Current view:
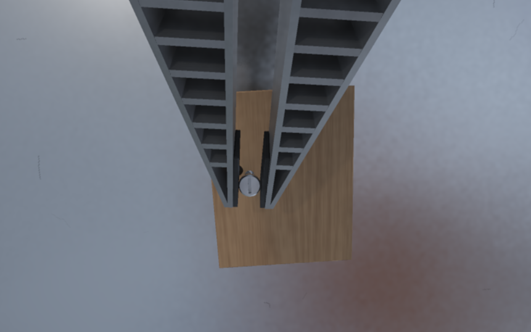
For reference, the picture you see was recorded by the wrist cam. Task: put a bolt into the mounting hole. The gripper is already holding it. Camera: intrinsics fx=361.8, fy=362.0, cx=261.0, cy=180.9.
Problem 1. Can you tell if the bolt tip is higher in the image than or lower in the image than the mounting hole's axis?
lower

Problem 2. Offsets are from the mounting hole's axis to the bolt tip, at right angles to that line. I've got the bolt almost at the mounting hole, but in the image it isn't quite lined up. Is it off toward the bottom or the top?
bottom

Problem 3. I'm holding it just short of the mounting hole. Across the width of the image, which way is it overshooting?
To the right.

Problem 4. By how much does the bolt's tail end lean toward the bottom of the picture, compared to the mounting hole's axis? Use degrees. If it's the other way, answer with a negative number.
-5

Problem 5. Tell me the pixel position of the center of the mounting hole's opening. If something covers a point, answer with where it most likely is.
(236, 171)

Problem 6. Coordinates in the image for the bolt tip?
(249, 175)

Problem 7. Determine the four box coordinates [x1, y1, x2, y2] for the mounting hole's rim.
[230, 164, 243, 177]

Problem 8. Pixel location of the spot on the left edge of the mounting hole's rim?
(230, 171)

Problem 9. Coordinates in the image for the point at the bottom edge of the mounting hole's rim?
(236, 177)

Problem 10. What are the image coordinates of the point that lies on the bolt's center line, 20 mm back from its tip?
(249, 184)

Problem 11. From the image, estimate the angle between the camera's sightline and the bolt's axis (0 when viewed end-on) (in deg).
9°

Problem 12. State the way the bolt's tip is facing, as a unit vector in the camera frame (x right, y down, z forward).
[-0.03, -0.17, 0.98]

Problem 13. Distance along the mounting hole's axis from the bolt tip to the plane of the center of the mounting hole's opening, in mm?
Hard to tell from nearly end-on: about 0 to 9 mm. A side view would help.

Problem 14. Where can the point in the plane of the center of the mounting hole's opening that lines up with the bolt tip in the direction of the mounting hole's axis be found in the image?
(249, 173)
